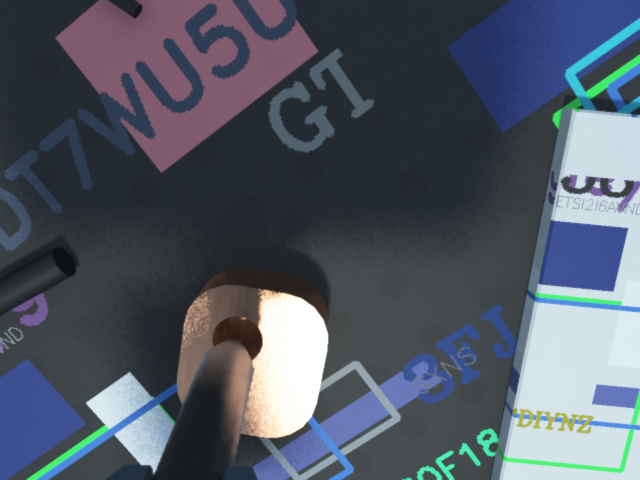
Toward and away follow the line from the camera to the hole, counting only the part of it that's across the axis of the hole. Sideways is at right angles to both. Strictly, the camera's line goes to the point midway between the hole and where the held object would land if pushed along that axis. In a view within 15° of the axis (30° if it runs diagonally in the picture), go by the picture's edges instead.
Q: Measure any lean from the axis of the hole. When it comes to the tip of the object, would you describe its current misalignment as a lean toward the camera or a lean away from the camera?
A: Toward
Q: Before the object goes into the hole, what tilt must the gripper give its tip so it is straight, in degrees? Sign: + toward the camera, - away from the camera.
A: -3°
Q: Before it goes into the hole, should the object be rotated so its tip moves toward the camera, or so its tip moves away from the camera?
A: It should be rotated so its tip moves away from the camera.
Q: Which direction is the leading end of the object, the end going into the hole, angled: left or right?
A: left
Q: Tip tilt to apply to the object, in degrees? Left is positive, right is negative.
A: -3°
